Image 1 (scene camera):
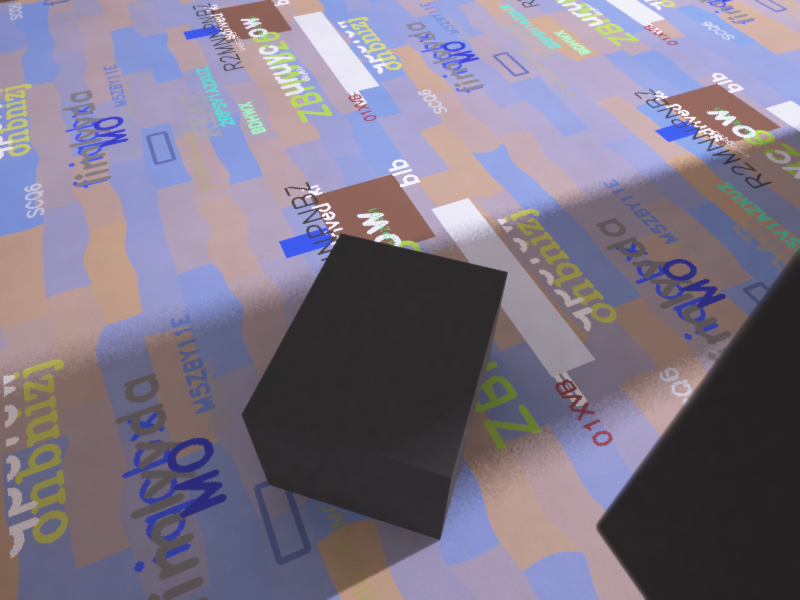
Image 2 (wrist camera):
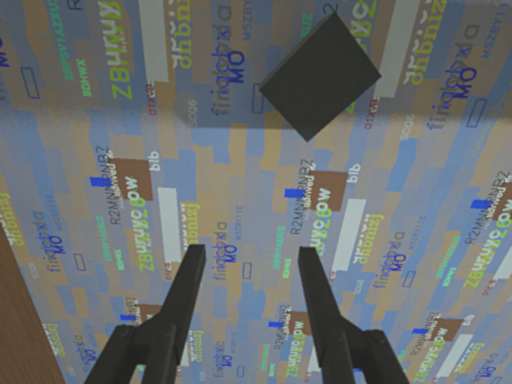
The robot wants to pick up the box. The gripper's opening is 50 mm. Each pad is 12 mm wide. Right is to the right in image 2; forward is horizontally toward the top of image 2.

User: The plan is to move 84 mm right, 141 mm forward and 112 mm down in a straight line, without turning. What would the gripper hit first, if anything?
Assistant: The box
